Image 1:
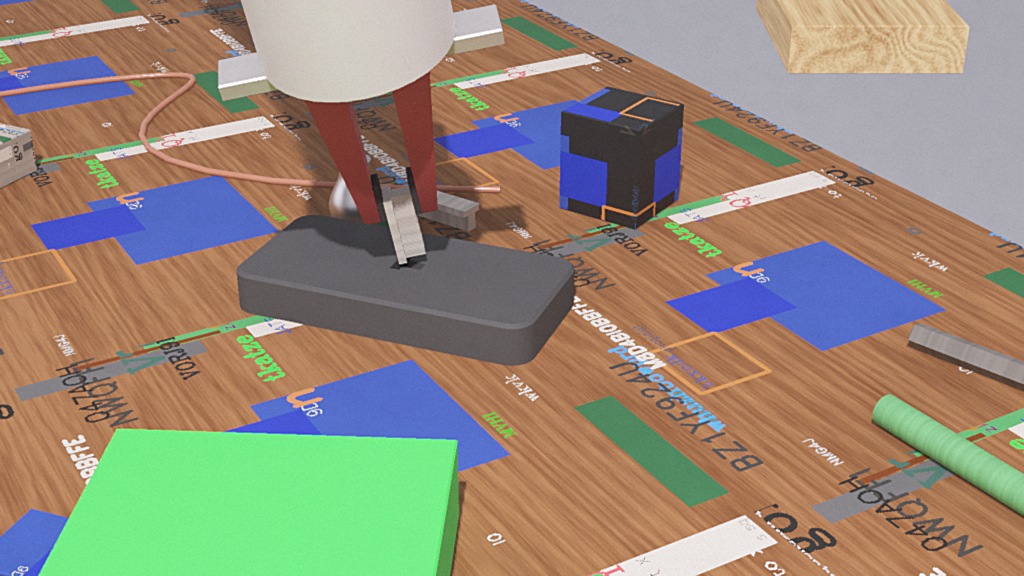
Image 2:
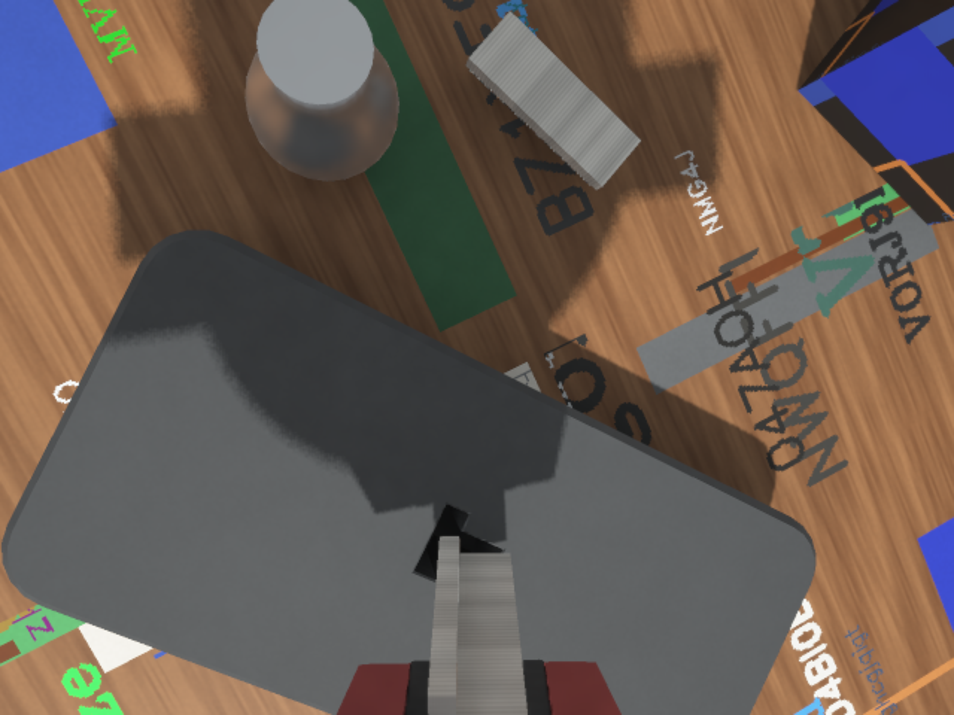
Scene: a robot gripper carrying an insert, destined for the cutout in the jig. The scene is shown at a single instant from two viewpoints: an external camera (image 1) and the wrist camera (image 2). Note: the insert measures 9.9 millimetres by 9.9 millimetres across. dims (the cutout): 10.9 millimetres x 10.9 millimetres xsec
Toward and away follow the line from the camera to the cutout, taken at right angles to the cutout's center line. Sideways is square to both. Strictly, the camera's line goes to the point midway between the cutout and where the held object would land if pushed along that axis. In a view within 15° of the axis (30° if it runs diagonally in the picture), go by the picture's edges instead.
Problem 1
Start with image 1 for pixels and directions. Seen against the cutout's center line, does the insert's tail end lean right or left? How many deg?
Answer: 9.3° left
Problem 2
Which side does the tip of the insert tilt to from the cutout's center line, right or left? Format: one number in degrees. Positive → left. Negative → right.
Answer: -9.3
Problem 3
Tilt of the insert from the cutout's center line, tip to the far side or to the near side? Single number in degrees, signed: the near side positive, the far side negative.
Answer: -14.6
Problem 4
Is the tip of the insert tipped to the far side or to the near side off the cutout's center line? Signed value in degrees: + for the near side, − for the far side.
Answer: -14.6
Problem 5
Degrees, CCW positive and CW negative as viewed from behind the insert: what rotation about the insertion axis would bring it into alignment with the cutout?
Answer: -28.5°
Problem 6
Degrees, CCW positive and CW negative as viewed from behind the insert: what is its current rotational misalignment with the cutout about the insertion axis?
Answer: 28.5°
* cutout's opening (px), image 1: (409, 263)
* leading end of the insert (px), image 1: (411, 252)
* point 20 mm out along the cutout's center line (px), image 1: (407, 213)
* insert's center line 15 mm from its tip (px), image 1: (403, 221)
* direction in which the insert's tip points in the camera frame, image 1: [0.14, 0.72, 0.67]
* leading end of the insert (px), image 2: (475, 566)
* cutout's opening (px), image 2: (463, 552)
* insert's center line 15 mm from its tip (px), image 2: (476, 641)
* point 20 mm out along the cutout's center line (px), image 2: (491, 609)
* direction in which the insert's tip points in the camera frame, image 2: [0.00, -0.30, 0.95]
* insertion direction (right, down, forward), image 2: [-0.17, -0.05, 0.98]
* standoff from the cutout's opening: 4.8 mm
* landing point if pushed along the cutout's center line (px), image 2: (469, 555)
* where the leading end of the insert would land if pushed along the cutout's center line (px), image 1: (412, 264)
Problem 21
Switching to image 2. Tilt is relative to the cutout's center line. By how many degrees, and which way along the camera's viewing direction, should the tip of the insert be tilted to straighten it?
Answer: 8.9° away from the camera
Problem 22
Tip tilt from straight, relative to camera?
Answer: 8.9° toward the camera.
